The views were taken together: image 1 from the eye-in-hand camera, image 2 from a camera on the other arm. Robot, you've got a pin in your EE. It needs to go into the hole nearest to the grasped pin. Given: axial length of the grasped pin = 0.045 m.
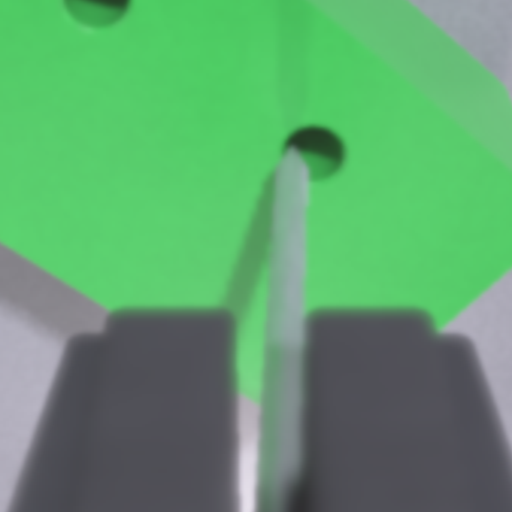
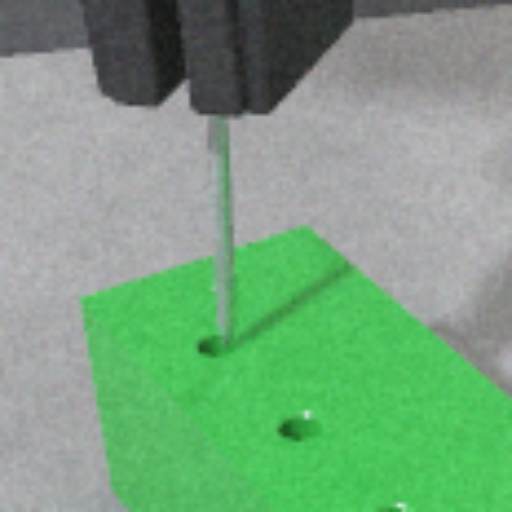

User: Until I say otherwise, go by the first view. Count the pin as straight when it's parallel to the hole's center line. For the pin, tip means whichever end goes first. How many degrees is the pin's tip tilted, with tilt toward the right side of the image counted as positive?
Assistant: 2°
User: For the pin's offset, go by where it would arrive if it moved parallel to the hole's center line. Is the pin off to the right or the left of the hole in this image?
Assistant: The left
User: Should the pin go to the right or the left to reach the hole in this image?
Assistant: The right
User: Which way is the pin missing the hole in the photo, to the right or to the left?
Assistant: It's missing it to the left.
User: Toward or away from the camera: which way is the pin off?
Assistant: Toward the camera
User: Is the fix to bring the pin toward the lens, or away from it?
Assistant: Away from the lens, 0.7 mm.
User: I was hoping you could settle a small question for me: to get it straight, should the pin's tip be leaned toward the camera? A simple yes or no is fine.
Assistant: No
